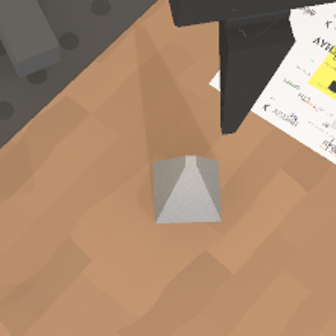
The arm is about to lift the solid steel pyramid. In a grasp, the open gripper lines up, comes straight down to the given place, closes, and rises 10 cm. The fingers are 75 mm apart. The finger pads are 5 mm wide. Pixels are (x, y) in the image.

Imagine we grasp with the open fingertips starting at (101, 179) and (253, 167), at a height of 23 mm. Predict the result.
It's held firmly, and lifts cleanly.
